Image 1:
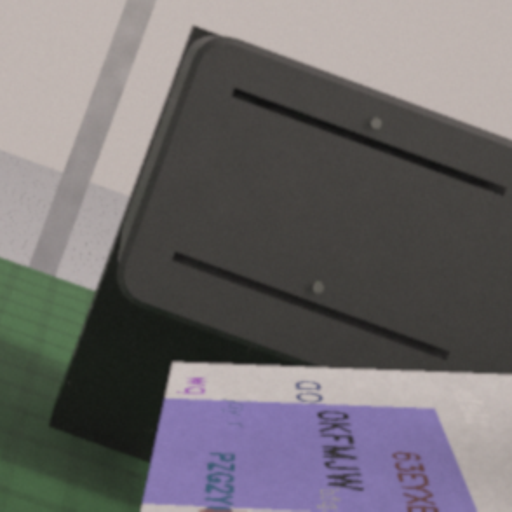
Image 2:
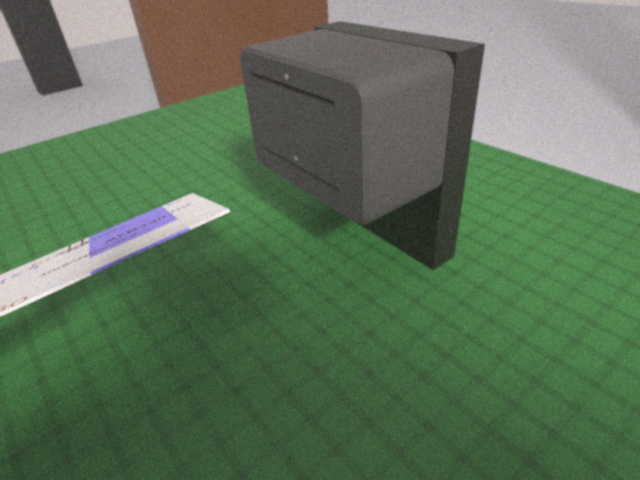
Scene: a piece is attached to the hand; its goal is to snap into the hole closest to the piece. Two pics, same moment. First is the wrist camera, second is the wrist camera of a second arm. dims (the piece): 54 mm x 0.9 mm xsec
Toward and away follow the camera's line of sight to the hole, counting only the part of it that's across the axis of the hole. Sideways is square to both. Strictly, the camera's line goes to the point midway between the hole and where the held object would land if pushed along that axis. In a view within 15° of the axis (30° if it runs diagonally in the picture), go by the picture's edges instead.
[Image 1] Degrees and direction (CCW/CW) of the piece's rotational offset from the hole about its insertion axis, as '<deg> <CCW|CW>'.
19.4 CCW
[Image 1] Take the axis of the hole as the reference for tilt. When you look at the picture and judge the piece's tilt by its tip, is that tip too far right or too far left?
The tip is too far right.
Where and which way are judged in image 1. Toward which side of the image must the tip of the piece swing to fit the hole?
Left
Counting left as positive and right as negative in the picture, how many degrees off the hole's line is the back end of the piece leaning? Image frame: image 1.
6.5°
